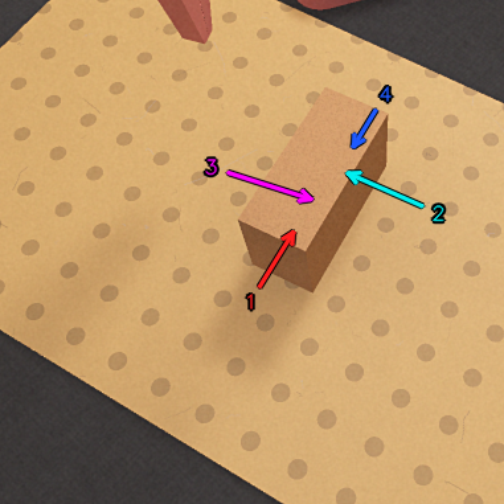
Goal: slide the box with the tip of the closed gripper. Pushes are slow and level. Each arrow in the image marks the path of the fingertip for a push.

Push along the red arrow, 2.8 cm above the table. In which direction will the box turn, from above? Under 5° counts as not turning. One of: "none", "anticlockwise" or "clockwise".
none

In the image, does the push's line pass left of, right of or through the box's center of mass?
Through it

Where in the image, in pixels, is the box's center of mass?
(319, 190)

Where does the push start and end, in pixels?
From (259, 286) to (293, 232)
